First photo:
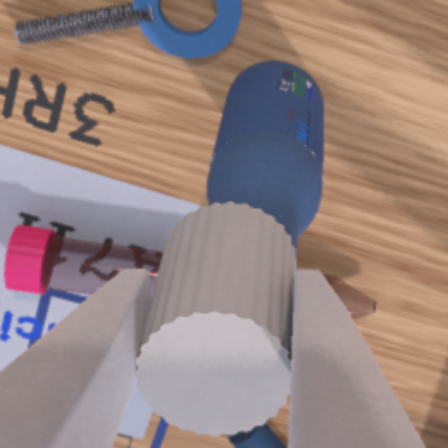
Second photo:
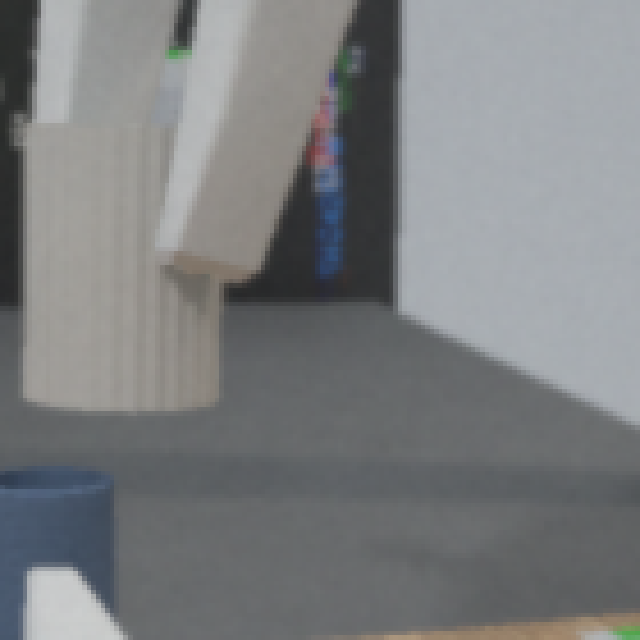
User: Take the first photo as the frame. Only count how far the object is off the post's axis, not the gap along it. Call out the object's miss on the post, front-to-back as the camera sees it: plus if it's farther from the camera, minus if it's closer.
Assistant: -9.7 mm

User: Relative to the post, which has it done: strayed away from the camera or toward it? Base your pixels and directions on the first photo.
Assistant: toward

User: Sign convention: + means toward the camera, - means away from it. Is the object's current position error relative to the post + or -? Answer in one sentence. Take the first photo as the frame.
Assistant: The error is +.

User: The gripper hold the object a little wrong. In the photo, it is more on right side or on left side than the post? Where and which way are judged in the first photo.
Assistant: Left side
